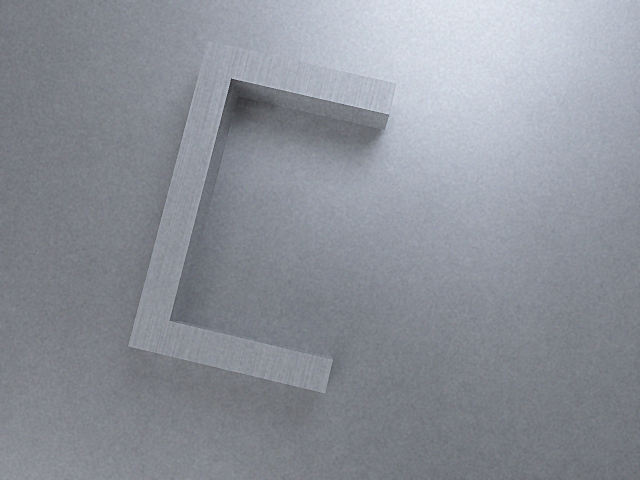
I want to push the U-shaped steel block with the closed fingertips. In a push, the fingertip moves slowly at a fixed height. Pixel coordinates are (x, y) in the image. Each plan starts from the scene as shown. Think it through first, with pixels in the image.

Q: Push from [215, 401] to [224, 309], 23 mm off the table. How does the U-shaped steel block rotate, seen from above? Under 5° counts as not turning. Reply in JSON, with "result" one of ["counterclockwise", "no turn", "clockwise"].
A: Center of mass: [237, 209]
Looking along the push, its line passes 1 mm left of the center of mass.
That leaves almost no lever to turn it.
Answer: {"result": "no turn"}

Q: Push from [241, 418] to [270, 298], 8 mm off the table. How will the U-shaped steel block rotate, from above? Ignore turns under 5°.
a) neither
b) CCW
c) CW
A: Center of mass: [237, 209]
Looking along the push, its line passes 26 mm right of the center of mass.
Pushing on the right turns it counterclockwise.
Answer: b

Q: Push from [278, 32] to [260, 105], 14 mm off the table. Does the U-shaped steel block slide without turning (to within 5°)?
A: Center of mass: [237, 209]
Looking along the push, its line passes 1 mm right of the center of mass.
That leaves almost no lever to turn it.
Answer: Yes

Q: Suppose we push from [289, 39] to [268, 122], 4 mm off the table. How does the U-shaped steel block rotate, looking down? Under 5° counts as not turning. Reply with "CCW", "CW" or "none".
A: Center of mass: [237, 209]
Looking along the push, its line passes 4 mm left of the center of mass.
That leaves almost no lever to turn it.
Answer: none
